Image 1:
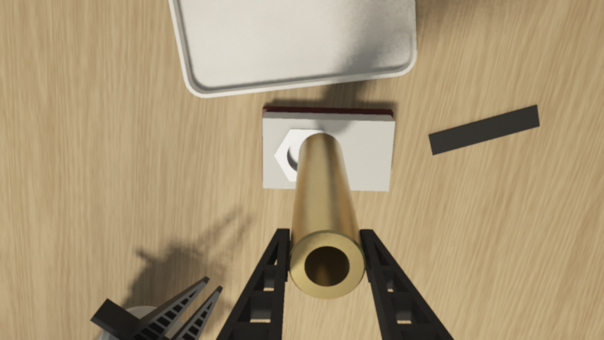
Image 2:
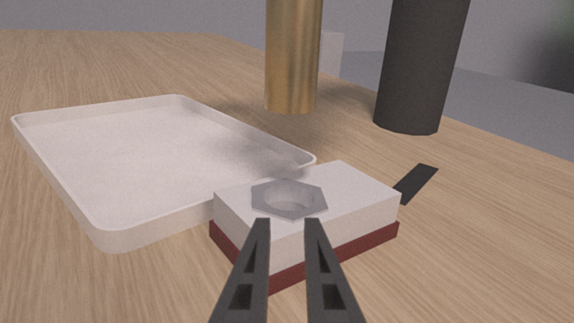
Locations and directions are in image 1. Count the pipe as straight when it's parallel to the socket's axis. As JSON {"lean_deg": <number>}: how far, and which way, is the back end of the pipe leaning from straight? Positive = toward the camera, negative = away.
{"lean_deg": 2.1}
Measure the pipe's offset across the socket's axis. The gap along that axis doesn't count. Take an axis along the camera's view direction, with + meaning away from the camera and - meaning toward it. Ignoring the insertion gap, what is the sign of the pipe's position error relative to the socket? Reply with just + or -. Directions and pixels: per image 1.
-
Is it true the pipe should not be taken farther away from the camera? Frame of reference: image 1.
No
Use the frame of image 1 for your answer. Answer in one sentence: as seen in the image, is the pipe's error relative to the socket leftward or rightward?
Its error is rightward.
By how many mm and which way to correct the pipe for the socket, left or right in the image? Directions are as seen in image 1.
9.7 mm left
